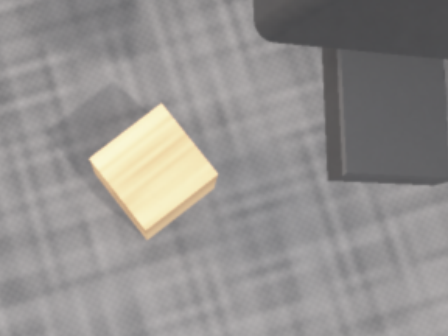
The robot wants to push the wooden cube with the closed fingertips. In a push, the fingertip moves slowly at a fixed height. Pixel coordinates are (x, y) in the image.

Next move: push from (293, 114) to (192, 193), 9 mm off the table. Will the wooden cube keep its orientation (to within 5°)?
No.
